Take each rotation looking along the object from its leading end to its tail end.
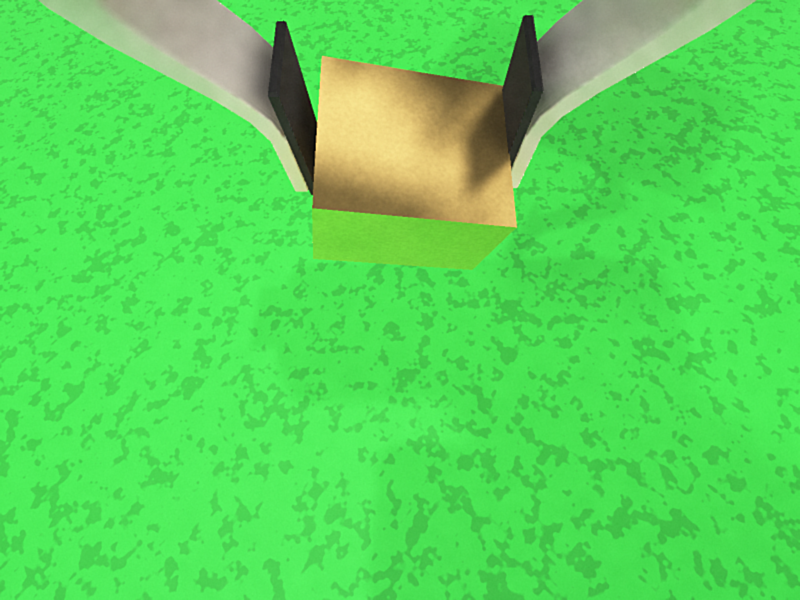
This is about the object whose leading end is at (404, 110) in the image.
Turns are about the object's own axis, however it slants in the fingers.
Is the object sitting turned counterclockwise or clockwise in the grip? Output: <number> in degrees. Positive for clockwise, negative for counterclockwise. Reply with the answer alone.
-12
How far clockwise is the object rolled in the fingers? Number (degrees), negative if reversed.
-12
